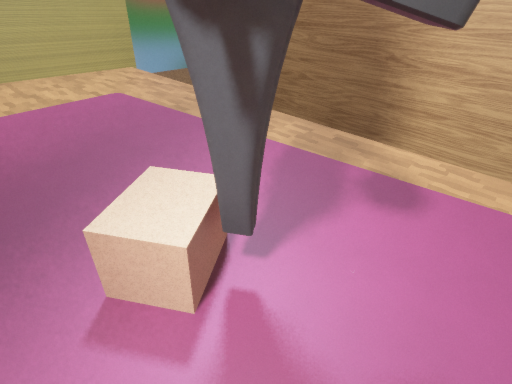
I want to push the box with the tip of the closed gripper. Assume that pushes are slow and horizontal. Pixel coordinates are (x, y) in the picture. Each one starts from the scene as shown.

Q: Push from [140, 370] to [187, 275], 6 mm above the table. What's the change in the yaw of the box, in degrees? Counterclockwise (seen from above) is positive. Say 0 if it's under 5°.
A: 18

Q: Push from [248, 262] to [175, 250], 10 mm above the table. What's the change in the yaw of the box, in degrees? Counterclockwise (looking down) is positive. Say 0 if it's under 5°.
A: 0

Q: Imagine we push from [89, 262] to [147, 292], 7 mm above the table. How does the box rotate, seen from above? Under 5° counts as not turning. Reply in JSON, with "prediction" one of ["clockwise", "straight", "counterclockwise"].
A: {"prediction": "counterclockwise"}

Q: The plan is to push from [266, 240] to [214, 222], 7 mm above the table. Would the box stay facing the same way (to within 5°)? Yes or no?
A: No

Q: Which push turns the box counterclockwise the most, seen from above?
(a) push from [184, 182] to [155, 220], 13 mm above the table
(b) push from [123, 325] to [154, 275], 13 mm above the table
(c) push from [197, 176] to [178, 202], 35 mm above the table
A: (a)

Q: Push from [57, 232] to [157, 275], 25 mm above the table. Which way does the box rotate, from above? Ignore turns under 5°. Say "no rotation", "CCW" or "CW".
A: CCW

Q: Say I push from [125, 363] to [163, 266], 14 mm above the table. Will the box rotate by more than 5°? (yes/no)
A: no

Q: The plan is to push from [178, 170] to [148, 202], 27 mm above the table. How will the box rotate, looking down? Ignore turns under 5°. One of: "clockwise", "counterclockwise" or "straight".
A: counterclockwise
